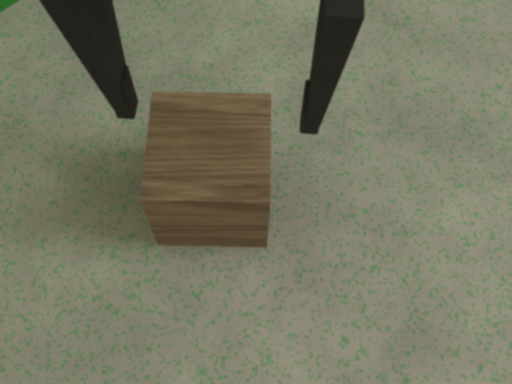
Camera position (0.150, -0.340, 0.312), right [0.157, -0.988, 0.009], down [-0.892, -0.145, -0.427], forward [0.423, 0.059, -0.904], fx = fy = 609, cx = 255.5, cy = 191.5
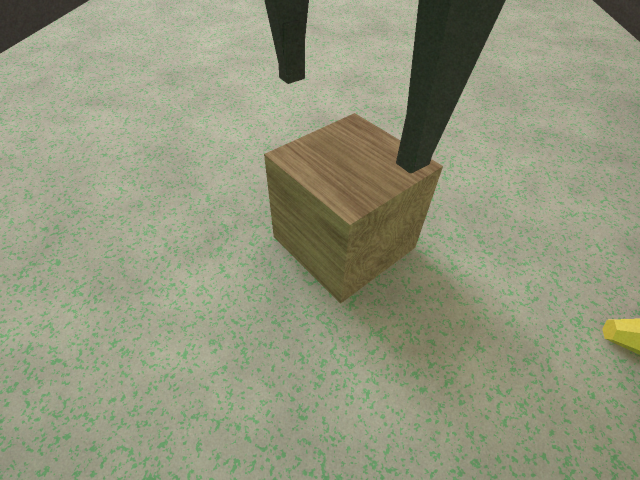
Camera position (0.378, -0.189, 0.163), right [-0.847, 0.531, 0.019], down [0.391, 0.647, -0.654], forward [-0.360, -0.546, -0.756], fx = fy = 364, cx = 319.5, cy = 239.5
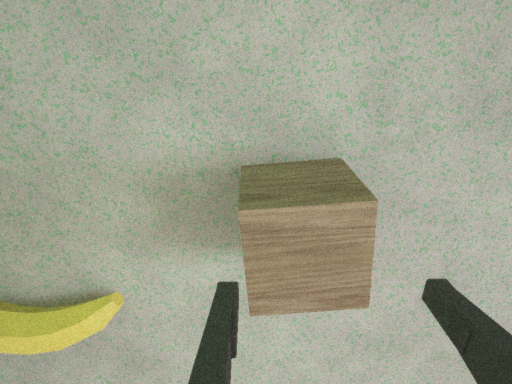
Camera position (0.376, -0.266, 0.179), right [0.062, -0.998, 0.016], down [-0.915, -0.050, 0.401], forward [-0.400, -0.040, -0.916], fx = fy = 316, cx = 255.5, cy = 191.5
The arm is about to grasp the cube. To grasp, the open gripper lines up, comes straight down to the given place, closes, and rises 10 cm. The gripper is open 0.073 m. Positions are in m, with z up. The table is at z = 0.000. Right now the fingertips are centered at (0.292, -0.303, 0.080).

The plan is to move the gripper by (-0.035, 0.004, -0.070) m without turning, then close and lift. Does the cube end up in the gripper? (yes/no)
yes

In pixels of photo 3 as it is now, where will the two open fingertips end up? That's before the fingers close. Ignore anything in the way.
(233, 258) and (347, 257)

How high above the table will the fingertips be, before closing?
0.010 m
